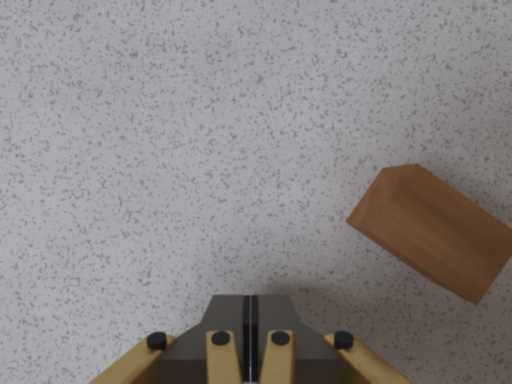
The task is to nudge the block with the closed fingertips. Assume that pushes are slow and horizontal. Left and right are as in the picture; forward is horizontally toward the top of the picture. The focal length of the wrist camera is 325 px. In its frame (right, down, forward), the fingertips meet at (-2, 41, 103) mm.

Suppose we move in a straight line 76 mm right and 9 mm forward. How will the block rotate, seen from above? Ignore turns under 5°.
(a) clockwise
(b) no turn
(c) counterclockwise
c
